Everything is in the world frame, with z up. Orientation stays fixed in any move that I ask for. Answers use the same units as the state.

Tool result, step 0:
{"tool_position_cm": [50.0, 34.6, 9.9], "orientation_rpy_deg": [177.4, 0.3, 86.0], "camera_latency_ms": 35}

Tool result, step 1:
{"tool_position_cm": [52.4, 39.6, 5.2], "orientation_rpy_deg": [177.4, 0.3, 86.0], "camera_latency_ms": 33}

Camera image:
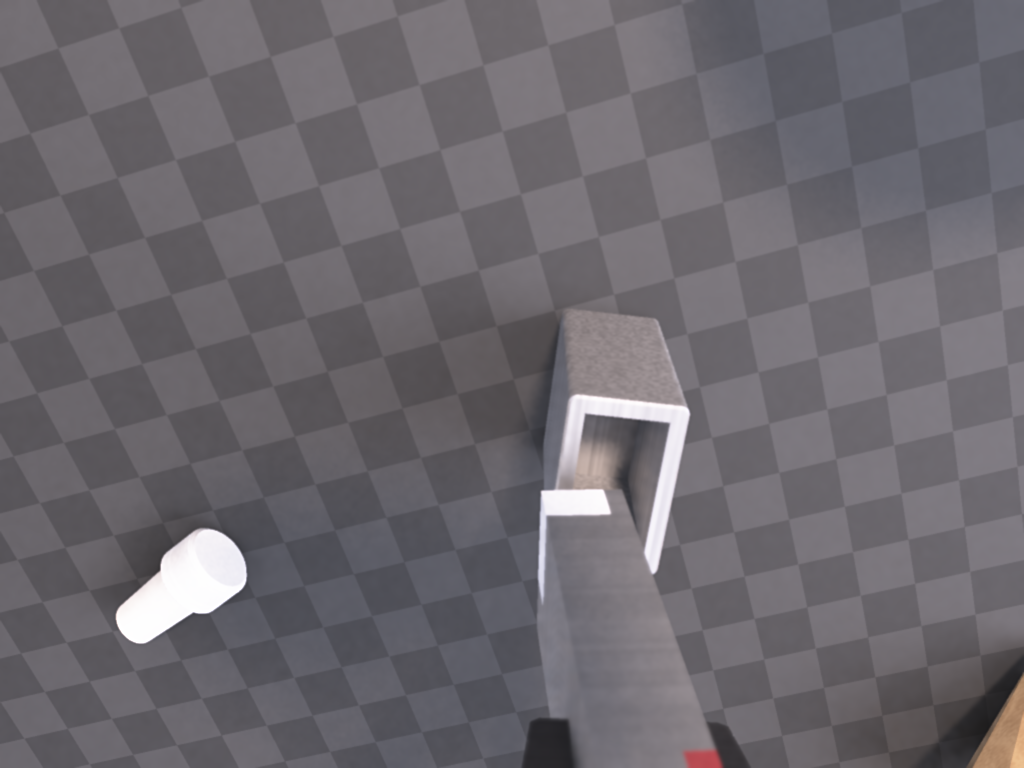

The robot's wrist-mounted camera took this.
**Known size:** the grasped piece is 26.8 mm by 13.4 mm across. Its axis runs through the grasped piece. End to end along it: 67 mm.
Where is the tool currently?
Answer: [52.4, 39.6, 5.2]

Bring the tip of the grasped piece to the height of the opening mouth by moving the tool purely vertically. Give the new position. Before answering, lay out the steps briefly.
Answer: Now at [52.4, 39.6, 5.2]
Move by [0.0, 0.0, -0.6]
x: 52.4 + 0.0 = 52.4
y: 39.6 + 0.0 = 39.6
z: 5.2 - 0.6 = 4.6
So: [52.4, 39.6, 4.6]
